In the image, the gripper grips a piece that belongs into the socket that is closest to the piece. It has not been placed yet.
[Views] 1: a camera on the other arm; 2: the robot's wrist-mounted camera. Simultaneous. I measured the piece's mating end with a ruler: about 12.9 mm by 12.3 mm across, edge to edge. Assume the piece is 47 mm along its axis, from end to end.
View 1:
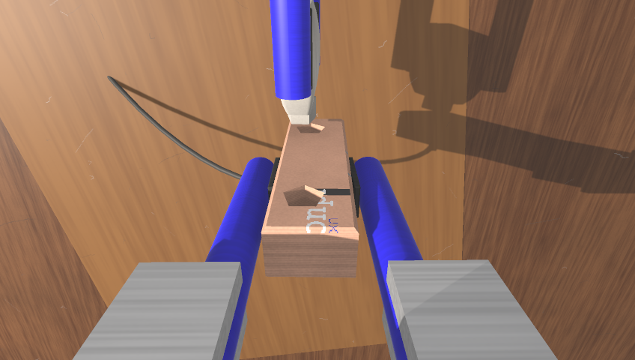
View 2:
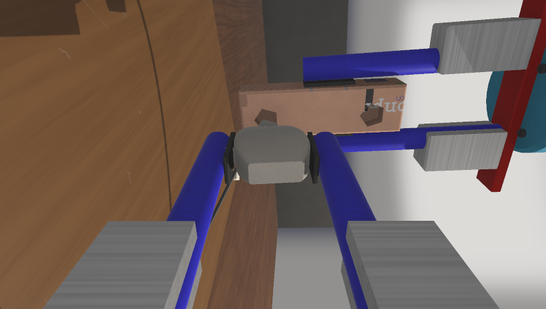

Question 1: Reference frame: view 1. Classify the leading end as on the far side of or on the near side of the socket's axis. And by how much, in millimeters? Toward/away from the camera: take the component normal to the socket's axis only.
0 mm
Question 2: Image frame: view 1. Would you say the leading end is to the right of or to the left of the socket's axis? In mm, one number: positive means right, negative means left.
-4
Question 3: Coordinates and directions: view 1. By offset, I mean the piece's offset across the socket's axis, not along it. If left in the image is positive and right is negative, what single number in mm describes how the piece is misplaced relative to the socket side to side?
+4 mm
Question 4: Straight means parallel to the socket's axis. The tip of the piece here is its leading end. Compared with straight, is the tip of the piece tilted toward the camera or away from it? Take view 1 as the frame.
The tip is tilted 5° away from the camera.
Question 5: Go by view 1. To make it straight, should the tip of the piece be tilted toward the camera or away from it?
The tip should be tilted 5° toward the camera.
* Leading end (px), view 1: [301, 119]
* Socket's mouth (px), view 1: [310, 128]
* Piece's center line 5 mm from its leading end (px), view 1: [301, 108]
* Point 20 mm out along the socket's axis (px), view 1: [309, 84]
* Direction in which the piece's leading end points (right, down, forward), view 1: [0.00, 0.82, 0.57]
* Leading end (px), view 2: [266, 129]
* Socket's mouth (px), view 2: [266, 120]
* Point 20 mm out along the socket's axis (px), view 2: [265, 134]
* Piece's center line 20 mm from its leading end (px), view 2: [270, 145]
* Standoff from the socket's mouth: 4 mm
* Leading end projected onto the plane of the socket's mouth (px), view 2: [267, 126]
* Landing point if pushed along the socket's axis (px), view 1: [301, 128]
